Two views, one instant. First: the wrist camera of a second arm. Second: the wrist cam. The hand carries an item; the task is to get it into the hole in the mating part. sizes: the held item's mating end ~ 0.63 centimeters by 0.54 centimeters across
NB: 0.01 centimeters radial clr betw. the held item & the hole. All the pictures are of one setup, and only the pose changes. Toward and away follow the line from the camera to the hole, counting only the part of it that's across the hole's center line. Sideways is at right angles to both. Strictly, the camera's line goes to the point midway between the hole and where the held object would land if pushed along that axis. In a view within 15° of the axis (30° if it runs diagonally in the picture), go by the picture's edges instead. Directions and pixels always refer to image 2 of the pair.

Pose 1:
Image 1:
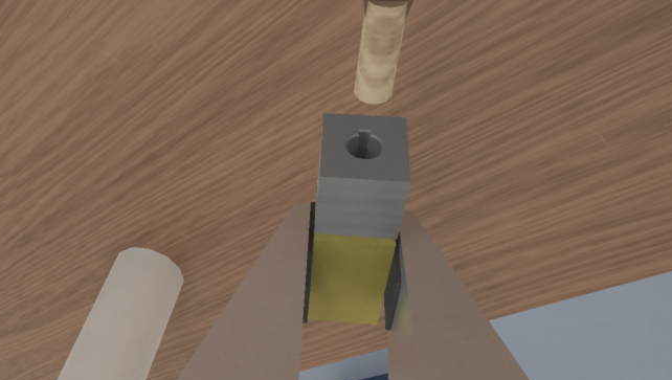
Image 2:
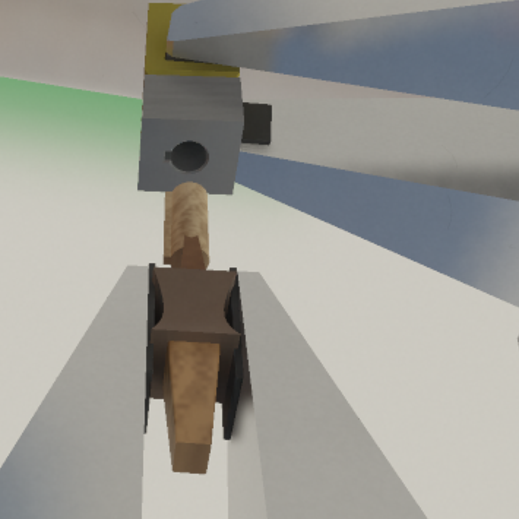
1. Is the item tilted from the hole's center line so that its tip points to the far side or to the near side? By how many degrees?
0°
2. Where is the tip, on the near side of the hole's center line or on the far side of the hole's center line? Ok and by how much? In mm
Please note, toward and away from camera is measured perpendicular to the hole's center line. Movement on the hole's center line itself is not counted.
0 mm
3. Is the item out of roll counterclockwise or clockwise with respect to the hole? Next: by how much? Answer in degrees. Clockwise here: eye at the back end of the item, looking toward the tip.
0°
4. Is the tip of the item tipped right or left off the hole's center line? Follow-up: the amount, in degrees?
0°
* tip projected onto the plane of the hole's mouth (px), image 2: [188, 157]

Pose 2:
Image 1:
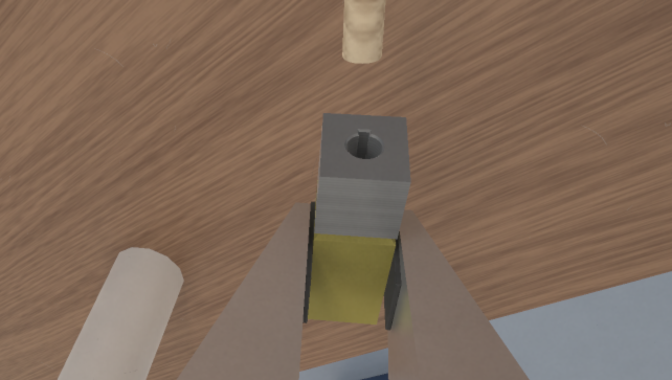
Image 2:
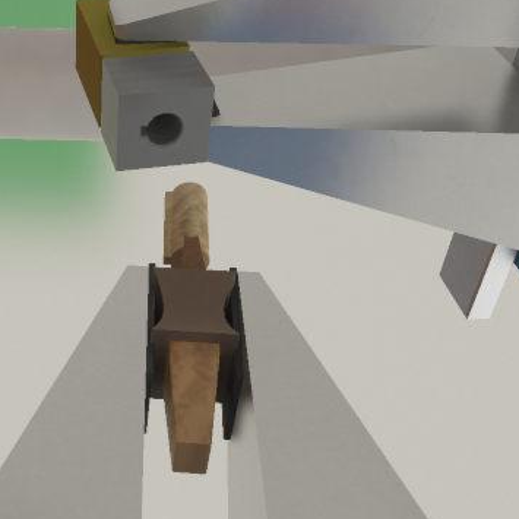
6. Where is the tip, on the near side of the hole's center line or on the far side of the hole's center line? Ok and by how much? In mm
2 mm to the far side
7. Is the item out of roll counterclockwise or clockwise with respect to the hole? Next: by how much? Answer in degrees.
0°
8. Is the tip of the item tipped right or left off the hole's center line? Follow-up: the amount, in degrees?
15° right
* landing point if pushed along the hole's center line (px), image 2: [163, 142]

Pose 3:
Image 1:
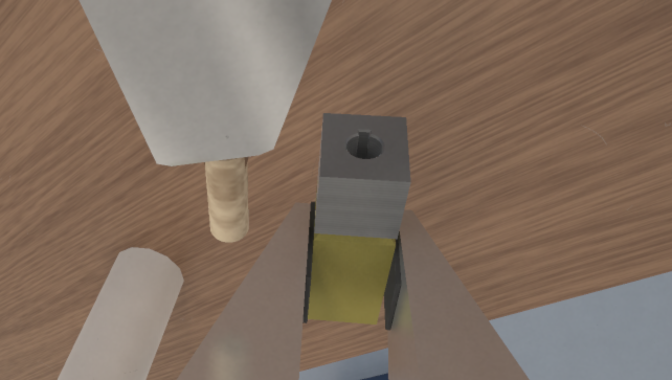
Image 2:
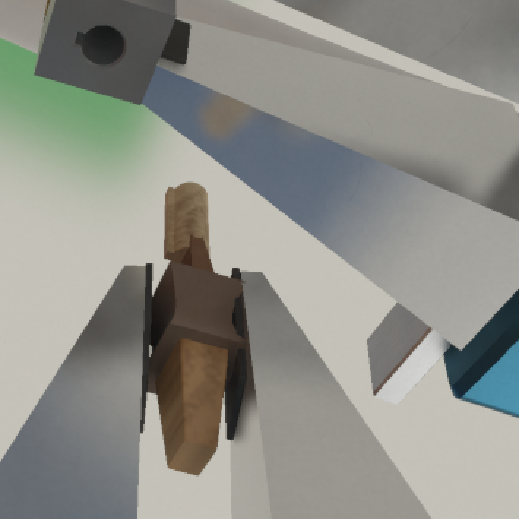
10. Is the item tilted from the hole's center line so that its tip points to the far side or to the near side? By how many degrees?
1° to the far side
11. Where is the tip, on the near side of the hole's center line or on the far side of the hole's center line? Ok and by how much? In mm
25 mm to the far side
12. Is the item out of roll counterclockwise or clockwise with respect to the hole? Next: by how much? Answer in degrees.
0°
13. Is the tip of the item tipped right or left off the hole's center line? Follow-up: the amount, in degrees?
1° right
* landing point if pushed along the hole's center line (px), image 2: [189, 195]

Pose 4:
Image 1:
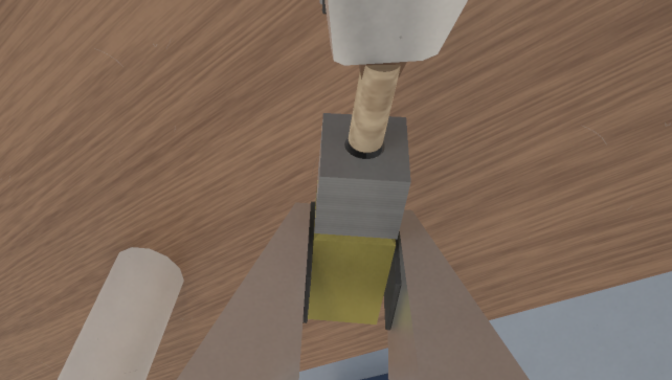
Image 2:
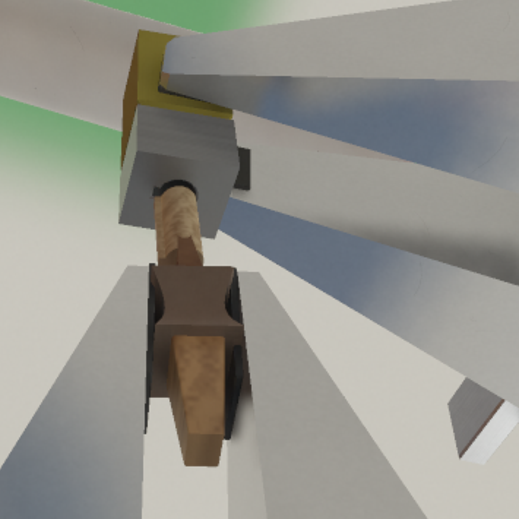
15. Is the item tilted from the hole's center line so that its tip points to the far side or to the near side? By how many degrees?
1° to the far side
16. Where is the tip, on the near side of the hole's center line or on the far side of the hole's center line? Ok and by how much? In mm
0 mm
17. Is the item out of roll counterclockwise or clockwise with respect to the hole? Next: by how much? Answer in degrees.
9° counterclockwise
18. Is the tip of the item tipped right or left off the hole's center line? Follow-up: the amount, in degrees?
2° left
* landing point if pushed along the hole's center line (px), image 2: [177, 196]
